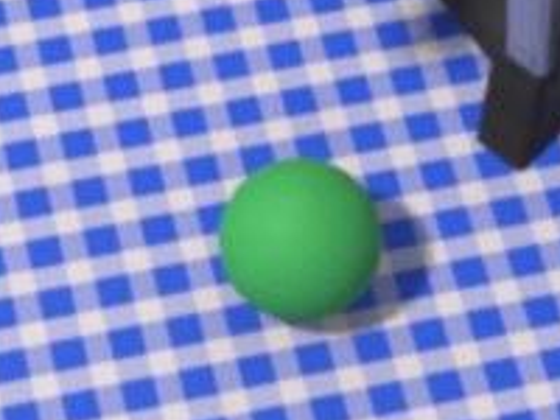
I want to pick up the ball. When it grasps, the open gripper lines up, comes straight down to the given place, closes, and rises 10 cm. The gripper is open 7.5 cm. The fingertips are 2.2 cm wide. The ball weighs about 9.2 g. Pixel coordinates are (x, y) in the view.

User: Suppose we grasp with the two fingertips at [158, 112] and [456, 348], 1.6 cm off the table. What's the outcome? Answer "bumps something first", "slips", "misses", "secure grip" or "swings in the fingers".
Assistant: secure grip
